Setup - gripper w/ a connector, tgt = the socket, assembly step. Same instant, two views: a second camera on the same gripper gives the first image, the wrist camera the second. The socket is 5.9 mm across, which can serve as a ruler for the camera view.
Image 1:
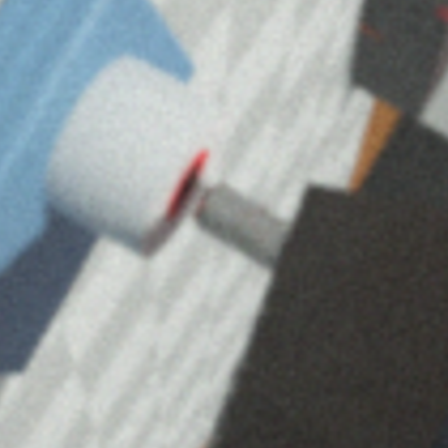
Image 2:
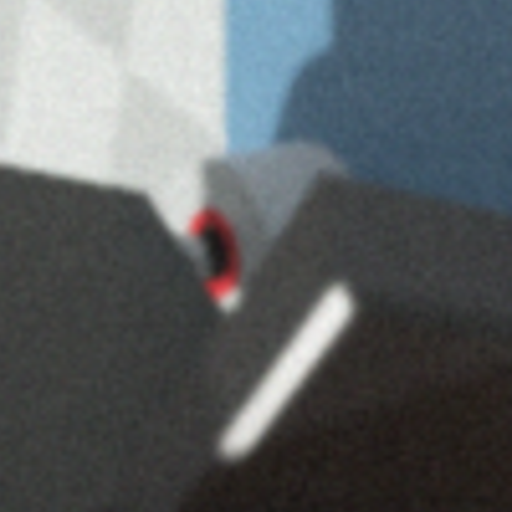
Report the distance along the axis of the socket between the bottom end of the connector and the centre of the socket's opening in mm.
2.4 mm

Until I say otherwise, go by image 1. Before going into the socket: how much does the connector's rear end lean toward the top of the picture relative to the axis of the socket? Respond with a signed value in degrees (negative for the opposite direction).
-1

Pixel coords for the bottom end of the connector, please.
(202,200)

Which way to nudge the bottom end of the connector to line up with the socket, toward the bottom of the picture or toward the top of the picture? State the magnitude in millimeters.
0.6 mm up

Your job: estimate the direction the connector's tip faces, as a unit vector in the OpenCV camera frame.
[-0.86, -0.51, 0.04]

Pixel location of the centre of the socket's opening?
(186,184)

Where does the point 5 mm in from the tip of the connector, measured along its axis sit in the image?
(243,224)

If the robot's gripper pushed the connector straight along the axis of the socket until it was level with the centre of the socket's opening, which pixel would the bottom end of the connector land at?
(183,189)

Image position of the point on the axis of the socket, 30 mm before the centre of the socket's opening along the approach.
(436,324)

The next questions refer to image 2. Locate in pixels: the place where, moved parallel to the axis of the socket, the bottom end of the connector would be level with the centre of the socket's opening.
(216,255)

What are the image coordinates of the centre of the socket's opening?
(212,252)

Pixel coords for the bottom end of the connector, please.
(196,259)

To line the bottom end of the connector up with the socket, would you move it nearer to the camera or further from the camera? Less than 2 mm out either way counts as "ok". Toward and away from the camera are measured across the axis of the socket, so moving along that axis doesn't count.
ok
